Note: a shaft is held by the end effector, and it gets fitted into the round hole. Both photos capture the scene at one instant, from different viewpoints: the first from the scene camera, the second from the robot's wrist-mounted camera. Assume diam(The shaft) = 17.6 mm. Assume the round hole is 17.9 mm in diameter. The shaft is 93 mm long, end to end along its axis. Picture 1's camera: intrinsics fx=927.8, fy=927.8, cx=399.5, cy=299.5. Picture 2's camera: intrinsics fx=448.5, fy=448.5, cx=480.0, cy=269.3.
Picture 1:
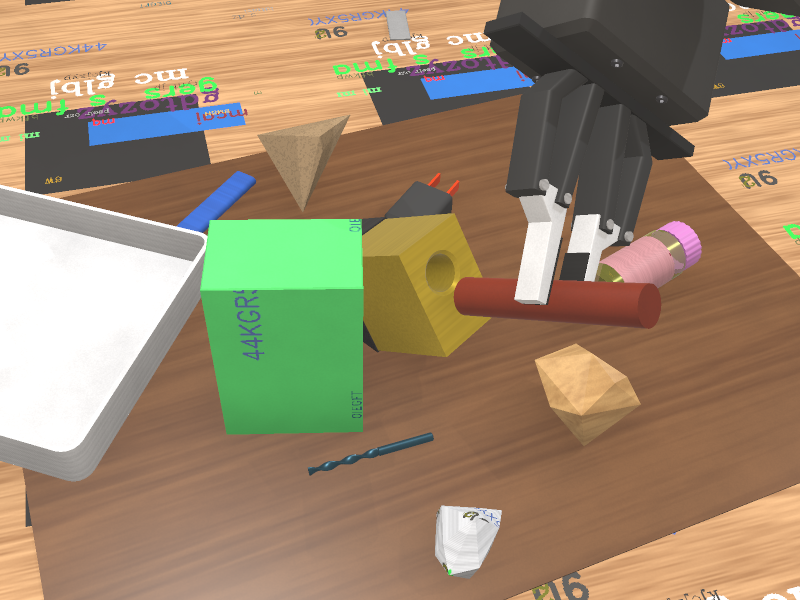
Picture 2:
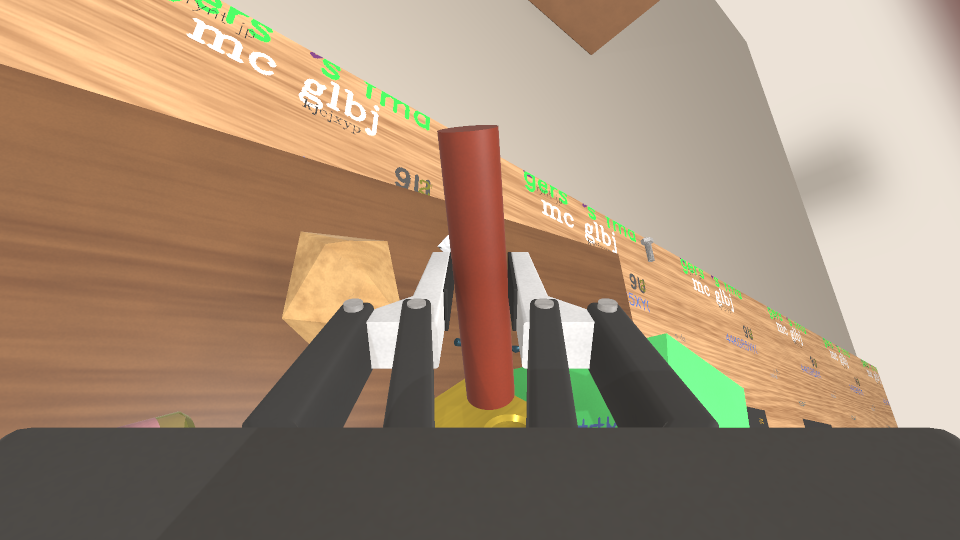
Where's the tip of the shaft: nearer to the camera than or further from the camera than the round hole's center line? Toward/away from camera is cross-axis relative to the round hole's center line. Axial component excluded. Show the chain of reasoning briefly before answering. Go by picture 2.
Picture 2: tip at (490, 393), round hole at (512, 434)
Picture 1: tip at (466, 296), round hole at (442, 272)
Let g be the gap along the axis, d the offset away from picture 2's camera, and s the offset to the right in picture 2
s ≈ -8.7 mm
In picture 2 it looks 13.1 mm out along the axis: 0.74 g + 0.67 d + 0.02 s = 13.1
In picture 1 it looks 10.8 mm across the axis (down is positive): 0.91 d - 0.41 s = 10.8
Solving: g = 10.7 mm, d = 7.9 mm
So: further

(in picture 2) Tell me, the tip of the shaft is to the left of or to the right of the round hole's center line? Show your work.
Tip at (490, 393), round hole at (512, 434)
Gap along the axis ≈ 10.8 mm
Pushed straight in, it lands at (489, 417)
Its miss has a component of 23.9 px to the left
Scale that way ≈ 2.73 px/mm
Offset = 23.9 / 2.73 = 8.8 mm
So: left

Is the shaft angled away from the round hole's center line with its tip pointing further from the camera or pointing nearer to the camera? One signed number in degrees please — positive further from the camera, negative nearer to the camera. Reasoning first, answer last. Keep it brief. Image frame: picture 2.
Tip at (490, 393)
50 mm back along its center line: (479, 268)
If it were straight, that would be at (497, 267)
The difference has a component of 1.0 px nearer to the camera
At about 1.16 px/mm, that's 1.0 / 1.16 = 0.9 mm
Its rear end leans asin(0.9 / 50) = 1° that way, so its tip points further from the camera
So: 1
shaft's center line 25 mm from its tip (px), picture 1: (509, 298)
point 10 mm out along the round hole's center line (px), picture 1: (457, 272)
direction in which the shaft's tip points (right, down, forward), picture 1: [-0.71, -0.04, 0.71]
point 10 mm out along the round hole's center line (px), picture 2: (514, 411)
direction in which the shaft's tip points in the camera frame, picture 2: [0.08, 0.92, 0.38]
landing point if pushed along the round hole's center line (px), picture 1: (450, 295)

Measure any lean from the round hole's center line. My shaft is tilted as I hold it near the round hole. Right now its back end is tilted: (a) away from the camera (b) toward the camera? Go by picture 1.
a

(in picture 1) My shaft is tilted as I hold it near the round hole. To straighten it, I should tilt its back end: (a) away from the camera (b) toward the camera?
b
